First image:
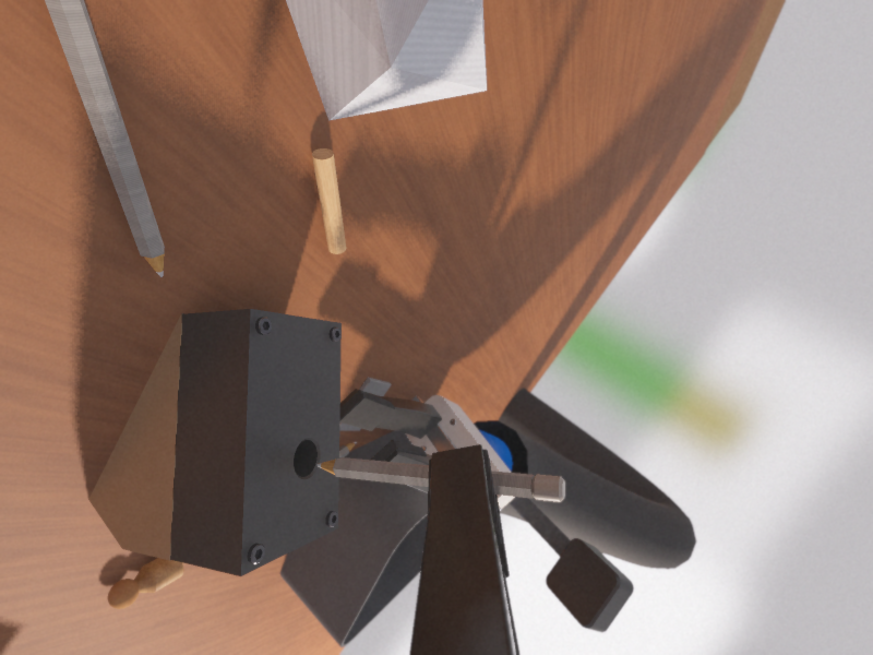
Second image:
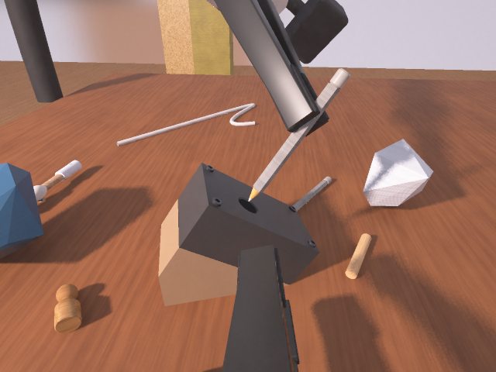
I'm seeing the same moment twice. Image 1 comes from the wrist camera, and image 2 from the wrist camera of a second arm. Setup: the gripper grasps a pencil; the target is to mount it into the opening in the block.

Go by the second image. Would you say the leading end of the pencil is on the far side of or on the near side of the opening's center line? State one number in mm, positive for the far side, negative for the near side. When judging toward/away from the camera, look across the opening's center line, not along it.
-2.7
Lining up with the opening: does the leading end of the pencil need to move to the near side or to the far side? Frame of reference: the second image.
Far side
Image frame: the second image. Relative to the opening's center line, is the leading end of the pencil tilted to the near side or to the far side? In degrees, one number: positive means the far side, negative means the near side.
0
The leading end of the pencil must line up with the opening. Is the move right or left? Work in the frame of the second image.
Right
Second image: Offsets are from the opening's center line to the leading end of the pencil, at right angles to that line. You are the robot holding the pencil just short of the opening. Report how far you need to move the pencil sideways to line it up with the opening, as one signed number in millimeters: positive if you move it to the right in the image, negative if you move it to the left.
+1.3 mm
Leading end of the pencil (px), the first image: (317, 464)
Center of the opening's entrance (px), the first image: (307, 458)
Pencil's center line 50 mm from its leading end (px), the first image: (433, 476)
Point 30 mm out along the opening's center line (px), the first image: (372, 464)
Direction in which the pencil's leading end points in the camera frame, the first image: [-0.91, 0.04, 0.41]
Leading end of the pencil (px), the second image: (248, 201)
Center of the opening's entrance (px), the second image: (248, 205)
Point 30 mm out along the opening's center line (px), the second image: (274, 169)
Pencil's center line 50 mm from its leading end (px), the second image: (295, 138)
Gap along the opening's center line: 3.6 mm
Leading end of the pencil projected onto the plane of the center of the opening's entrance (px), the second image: (245, 205)
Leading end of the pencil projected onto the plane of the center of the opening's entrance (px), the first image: (310, 464)
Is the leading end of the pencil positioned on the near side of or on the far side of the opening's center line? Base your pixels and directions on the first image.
Far side
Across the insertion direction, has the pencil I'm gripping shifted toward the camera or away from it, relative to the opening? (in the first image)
It has shifted away from the camera.
